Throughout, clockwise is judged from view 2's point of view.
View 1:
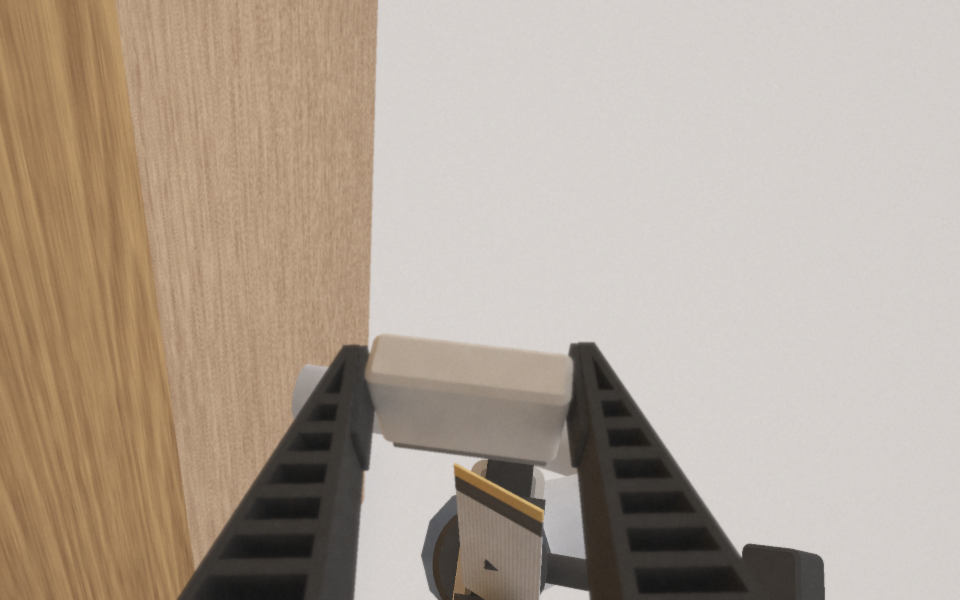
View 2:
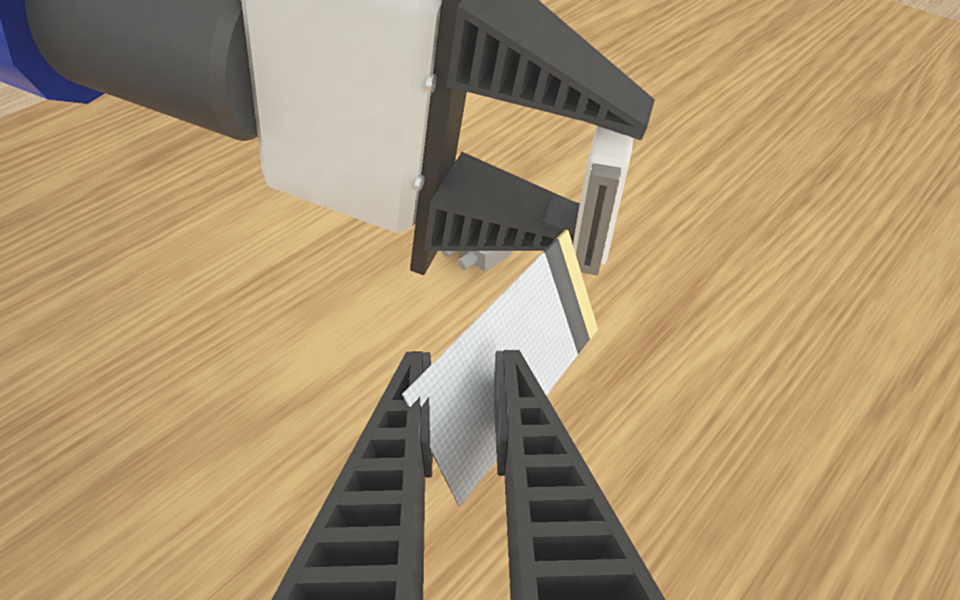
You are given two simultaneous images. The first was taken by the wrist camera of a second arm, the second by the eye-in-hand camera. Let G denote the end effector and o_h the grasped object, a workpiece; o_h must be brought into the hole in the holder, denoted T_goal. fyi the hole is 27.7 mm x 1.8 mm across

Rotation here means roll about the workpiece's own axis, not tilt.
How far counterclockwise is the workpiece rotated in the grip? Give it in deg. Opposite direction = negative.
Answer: 24
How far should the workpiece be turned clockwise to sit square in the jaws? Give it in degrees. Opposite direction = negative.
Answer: 24
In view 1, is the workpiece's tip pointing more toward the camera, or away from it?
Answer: toward
